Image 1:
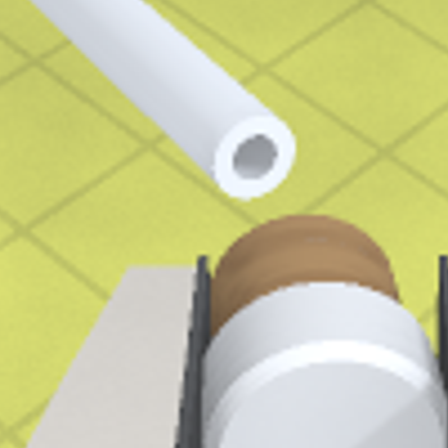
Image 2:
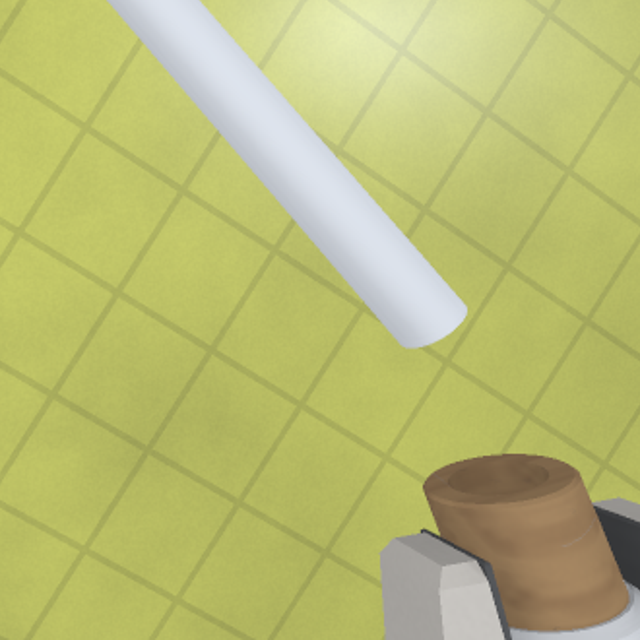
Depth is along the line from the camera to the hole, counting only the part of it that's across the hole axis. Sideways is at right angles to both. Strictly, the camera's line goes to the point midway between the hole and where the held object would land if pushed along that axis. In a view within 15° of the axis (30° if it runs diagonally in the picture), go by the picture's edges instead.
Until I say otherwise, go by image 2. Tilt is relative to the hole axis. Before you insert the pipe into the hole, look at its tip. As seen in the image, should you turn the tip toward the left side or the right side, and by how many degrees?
The left side, 19 degrees
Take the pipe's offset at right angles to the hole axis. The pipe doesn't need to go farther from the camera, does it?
Yes, it does.
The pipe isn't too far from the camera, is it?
No, it isn't.
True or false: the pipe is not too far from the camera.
True
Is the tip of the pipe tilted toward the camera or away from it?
away
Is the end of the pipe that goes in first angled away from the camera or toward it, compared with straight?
away
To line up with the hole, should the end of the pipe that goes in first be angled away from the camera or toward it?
toward
